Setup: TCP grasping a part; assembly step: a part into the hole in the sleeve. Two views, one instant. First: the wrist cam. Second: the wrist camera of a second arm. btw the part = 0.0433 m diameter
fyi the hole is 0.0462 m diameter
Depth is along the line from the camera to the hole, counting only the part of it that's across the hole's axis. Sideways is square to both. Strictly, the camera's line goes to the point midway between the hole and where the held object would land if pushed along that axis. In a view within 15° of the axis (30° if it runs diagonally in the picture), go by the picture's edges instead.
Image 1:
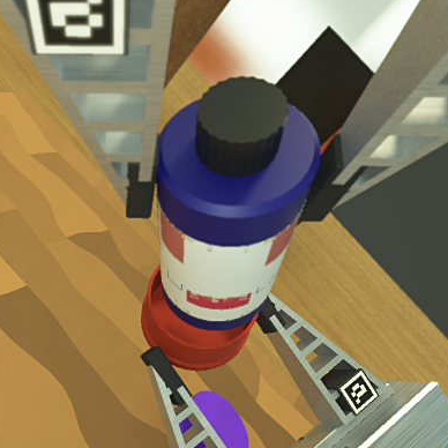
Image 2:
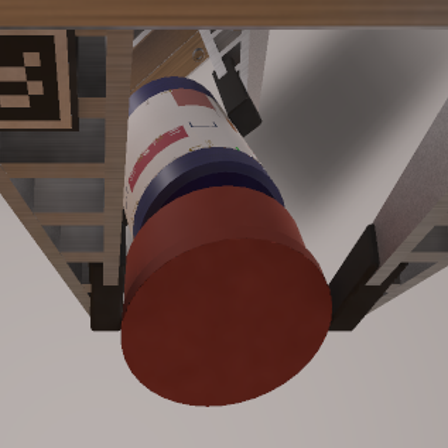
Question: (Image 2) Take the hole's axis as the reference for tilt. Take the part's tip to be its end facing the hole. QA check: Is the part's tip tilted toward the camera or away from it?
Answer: The tip is tilted 2° toward the camera.

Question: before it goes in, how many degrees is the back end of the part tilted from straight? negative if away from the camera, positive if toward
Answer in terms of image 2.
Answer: -2°

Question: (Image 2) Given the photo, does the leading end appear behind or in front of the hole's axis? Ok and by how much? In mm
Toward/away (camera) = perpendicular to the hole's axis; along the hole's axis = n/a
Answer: in front, 1 mm

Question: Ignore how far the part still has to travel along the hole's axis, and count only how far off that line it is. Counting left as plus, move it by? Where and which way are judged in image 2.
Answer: 2 mm

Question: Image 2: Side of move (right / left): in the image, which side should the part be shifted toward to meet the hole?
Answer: Left

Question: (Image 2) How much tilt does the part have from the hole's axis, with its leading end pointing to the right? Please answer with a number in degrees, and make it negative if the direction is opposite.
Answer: 6

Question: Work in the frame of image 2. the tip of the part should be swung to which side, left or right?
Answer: left
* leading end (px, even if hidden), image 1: (214, 284)
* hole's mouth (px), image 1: (203, 296)
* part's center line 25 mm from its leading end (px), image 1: (219, 252)
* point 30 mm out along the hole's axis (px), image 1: (217, 260)
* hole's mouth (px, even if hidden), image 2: (211, 273)
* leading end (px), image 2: (212, 243)
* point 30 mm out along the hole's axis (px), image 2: (199, 216)
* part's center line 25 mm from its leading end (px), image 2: (195, 205)
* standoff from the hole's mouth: 12 mm
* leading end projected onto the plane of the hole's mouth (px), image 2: (218, 267)
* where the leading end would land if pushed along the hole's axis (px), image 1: (209, 297)

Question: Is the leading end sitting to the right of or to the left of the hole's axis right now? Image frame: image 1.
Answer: right
